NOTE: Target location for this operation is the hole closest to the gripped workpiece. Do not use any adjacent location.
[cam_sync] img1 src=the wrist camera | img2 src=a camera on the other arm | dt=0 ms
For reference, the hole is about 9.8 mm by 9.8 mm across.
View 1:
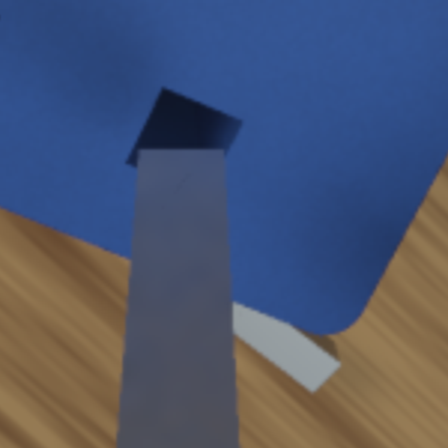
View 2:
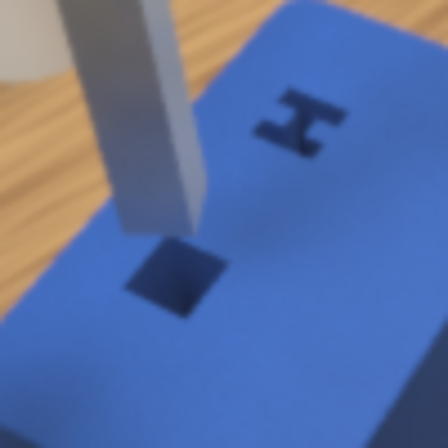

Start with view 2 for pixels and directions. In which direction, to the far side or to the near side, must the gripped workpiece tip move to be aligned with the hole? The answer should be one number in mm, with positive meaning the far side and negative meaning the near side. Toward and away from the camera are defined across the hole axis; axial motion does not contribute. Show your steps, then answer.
View 2: tip at x=166, y=211, hole at x=176, y=275
View 1: tip at x=181, y=186, hole at x=184, y=142
Let g be the gap along the axis, d the offset away from view 2's camera, and s the offset to the right in view 2
s ≈ 0.6 mm
In view 2 it looks 7.7 mm out along the axis: 0.6 g + 0.8 d = 7.7
In view 1 it looks -0.8 mm across the axis (right is positive): -0.97 d - 0.25 s = -0.8
Solving: g = 11.9 mm, d = 0.7 mm
Answer: -0.7
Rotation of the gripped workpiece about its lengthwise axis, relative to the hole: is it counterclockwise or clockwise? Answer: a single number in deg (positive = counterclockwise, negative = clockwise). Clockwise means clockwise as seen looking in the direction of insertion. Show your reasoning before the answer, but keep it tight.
Across its tip, its midline runs from x=135, y=210 to x=198, y=212
Matched to the hole, that would run from x=140, y=200 to x=192, y=222
So it's rolled about 25° counterclockwise
Answer: +25
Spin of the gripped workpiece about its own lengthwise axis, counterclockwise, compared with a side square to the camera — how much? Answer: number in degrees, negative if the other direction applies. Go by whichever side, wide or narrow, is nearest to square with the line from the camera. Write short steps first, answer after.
Across its tip, its midline runs from x=135, y=210 to x=198, y=212
Square to the camera, that would run from x=134, y=218 to x=198, y=203
So it's rolled about 21° clockwise
Answer: -21
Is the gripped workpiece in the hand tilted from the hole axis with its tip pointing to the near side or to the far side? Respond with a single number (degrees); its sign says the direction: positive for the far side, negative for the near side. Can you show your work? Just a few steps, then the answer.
If it were straight, the gripped workpiece would be seen about 40° from end-on
It's seen about 43° from end-on
Its rear end leans 43 - 40 = 3° to the far side, so its tip points to the near side
Answer: -3
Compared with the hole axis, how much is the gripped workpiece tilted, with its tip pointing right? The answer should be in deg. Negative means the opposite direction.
0
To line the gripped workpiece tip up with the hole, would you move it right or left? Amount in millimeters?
0.6 mm left
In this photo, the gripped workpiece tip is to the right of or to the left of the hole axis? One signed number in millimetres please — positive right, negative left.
+0.6
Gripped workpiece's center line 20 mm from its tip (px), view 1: x=180, y=290
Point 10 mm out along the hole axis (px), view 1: x=188, y=181
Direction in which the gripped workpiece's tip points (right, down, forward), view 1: [-0.01, -0.25, 0.97]
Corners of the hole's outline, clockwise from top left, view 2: x=167, y=233, x=230, y=263, x=186, y=320, x=121, y=287
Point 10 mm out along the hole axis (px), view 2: x=164, y=226
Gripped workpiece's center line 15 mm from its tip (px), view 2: x=144, y=121
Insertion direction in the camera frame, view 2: [0.06, 0.64, 0.76]
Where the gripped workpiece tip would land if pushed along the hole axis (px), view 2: x=180, y=270
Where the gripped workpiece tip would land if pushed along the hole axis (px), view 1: x=176, y=139
